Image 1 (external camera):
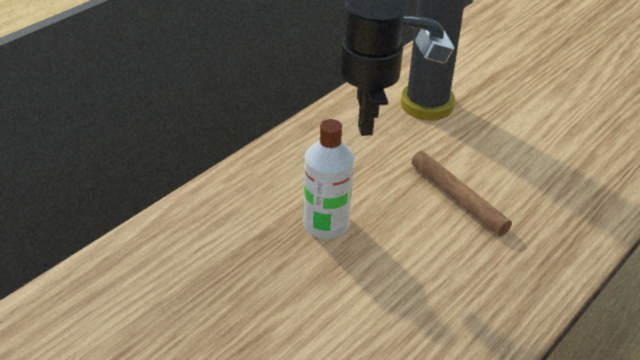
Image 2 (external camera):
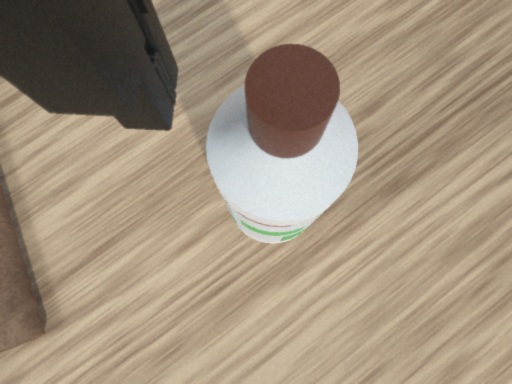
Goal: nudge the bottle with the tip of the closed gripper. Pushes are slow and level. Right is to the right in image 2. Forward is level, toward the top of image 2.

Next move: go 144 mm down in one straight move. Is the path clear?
No
